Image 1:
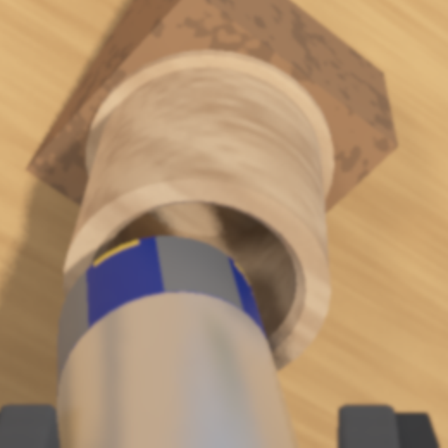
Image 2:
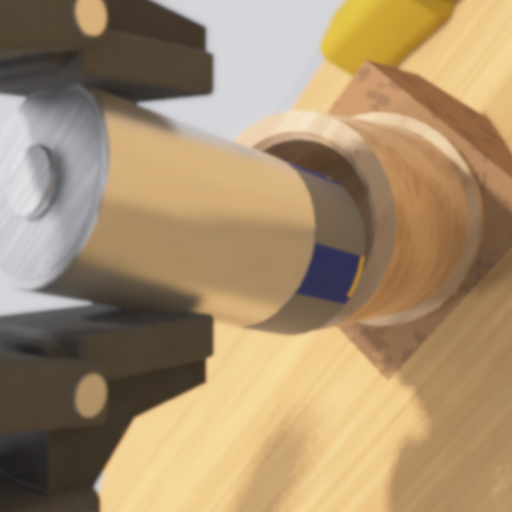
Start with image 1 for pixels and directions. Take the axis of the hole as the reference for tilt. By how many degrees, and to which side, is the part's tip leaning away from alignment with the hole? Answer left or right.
11 degrees, left
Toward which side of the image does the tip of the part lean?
Left
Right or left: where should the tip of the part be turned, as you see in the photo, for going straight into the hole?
right
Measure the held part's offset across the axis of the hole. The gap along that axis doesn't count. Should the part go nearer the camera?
Yes
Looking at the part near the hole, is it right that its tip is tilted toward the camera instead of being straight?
No
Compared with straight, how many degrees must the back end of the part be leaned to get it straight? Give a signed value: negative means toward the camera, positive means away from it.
+9°
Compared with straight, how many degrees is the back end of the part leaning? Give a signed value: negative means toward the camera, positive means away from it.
-9°
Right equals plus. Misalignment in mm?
-4.6 mm
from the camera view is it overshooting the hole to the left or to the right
to the left
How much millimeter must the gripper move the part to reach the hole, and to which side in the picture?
4.6 mm to the right
